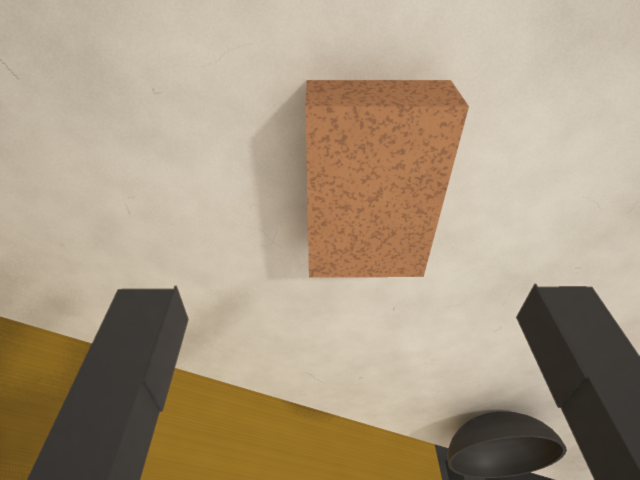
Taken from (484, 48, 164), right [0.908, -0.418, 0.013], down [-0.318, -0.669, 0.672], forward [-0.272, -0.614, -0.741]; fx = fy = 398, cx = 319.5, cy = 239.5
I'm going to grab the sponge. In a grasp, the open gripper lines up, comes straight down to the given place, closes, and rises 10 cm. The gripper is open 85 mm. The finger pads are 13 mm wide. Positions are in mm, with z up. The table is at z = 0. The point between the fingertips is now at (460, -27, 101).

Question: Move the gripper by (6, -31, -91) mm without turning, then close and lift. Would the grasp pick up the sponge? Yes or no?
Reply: Yes
